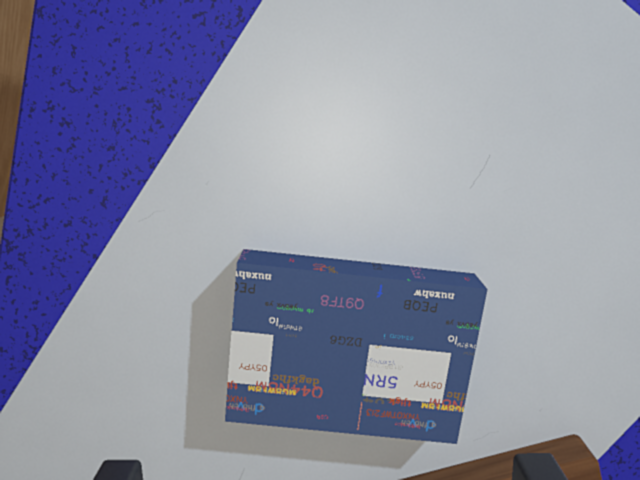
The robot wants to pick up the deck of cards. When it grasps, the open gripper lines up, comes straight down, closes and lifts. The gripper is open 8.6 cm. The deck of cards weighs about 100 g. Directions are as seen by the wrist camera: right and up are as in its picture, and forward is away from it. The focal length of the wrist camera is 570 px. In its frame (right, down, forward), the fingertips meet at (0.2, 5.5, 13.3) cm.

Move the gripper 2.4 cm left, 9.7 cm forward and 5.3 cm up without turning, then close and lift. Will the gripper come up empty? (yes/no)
yes

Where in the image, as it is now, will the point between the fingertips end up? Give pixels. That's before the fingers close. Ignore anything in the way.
(264, 245)
